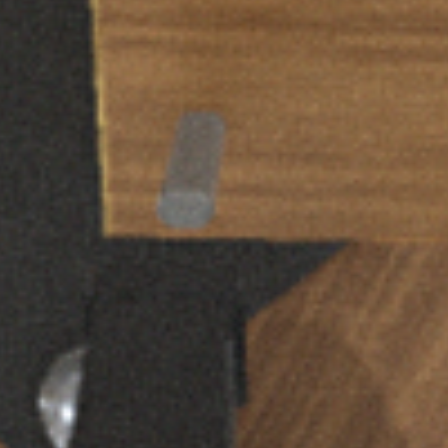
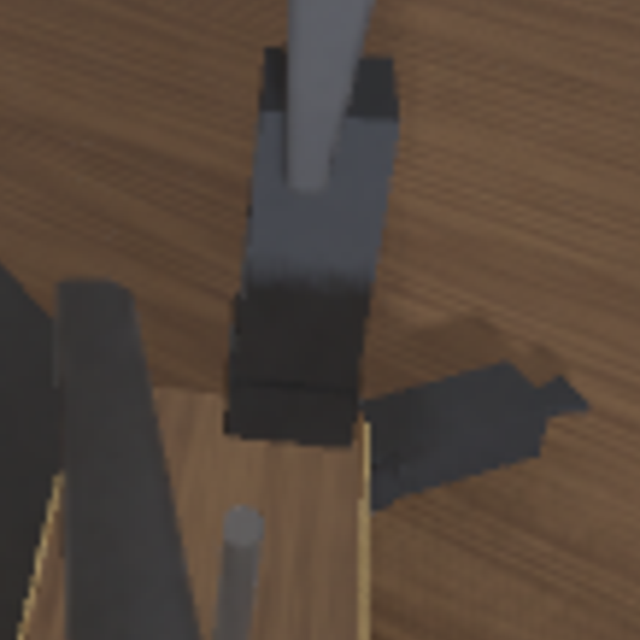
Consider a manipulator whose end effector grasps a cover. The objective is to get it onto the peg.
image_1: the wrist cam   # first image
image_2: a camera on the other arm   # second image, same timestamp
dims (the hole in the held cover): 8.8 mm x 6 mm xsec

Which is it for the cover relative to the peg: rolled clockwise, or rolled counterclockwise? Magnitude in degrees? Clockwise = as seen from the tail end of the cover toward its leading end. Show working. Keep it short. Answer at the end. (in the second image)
Across its leading end, its midline runs from (225, 390) to (350, 403)
Matched to the peg, that would run from (225, 388) to (350, 404)
So it's rolled about 2° counterclockwise
Final answer: 2 degrees counterclockwise
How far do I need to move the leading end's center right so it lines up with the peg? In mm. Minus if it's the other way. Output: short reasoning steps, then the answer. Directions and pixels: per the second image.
Leading end at (287, 396), peg at (244, 525)
Gap along the axis ≈ 26.2 mm
Pushed straight on, it lands at (270, 529)
Its miss has a component of 26.4 px right
Scale that way ≈ 7.02 px/mm
Offset = 26.4 / 7.02 = 3.8 mm
Final answer: -3.8
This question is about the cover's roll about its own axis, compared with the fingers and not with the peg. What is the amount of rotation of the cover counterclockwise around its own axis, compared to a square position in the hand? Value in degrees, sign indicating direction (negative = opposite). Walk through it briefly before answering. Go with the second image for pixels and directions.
Across its leading end, its midline runs from (225, 390) to (350, 403)
Square in the fingers, that would run from (225, 388) to (350, 404)
So it's rolled about 2° counterclockwise
Final answer: +2
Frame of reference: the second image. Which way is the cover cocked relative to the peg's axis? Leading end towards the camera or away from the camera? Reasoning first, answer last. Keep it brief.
If it were straight, the cover would be seen about 47° from end-on
It's seen about 50° from end-on
Its tail end leans 50 - 47 = 3° away from the camera, so its leading end points towards the camera
Final answer: towards
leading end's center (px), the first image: (170, 318)
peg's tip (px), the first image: (185, 211)
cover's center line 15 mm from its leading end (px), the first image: (165, 378)
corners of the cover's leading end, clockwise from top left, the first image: (88, 262), (243, 256), (247, 370), (101, 376)
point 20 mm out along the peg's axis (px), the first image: (173, 271)
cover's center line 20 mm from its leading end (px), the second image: (303, 276)
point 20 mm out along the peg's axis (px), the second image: (255, 425)
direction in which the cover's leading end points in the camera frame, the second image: [0.00, 0.84, 0.54]
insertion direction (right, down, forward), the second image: [0.01, 0.82, 0.58]
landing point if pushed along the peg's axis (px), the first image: (185, 235)
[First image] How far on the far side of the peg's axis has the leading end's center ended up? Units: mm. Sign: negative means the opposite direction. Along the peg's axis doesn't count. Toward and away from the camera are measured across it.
+3.7
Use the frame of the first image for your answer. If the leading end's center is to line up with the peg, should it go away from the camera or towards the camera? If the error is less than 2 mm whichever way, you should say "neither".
towards
